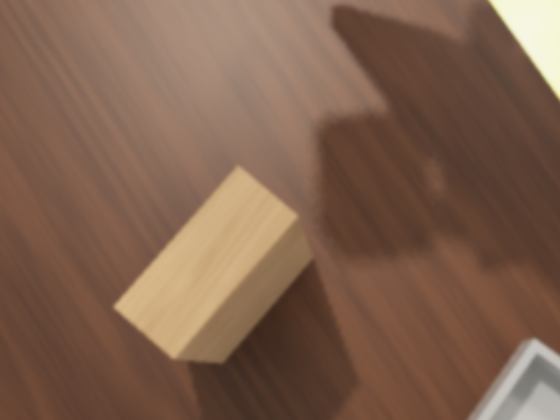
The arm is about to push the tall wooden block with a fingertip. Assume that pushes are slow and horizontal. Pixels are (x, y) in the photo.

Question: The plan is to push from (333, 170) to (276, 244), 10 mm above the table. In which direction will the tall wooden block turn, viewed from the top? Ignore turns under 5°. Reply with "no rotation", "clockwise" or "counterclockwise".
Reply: no rotation
